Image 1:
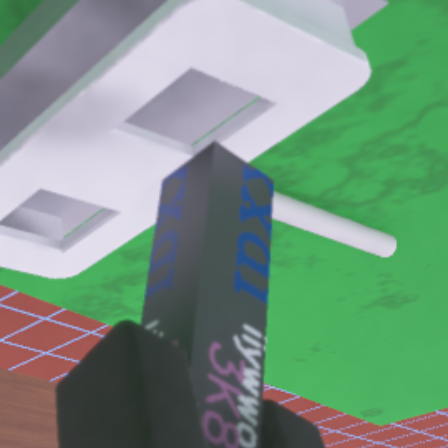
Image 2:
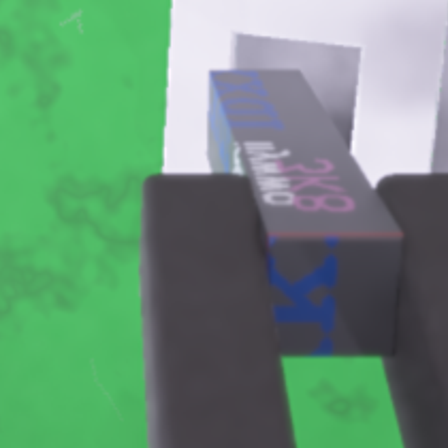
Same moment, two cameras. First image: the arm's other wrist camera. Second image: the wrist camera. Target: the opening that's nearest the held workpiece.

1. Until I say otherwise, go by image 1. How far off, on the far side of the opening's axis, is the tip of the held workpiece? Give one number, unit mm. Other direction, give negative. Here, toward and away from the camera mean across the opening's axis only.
3.9
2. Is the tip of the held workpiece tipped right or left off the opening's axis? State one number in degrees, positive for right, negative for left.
12.4
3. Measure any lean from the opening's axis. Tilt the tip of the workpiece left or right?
Left
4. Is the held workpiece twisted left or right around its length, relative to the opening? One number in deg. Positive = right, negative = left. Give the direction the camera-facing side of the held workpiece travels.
-2.0
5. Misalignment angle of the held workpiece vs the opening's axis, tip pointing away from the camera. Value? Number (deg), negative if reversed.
15.0
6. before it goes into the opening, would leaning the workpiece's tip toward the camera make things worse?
no
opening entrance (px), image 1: (192, 118)
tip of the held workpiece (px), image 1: (217, 178)
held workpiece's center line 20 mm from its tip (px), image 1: (208, 263)
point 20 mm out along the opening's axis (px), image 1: (211, 211)
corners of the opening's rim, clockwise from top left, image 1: (114, 131), (191, 70), (272, 104), (194, 159)
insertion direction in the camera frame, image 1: [-0.08, -0.89, 0.45]
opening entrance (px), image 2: (292, 100)
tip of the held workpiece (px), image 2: (252, 112)
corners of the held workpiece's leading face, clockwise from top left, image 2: (208, 68), (299, 68), (295, 154), (206, 154)
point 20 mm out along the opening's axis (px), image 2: (269, 137)
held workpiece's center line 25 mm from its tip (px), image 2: (276, 168)
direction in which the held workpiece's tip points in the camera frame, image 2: [0.00, -0.25, 0.97]
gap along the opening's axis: 11.4 mm
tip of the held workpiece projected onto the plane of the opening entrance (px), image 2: (266, 92)
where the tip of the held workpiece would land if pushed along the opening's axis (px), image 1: (206, 126)
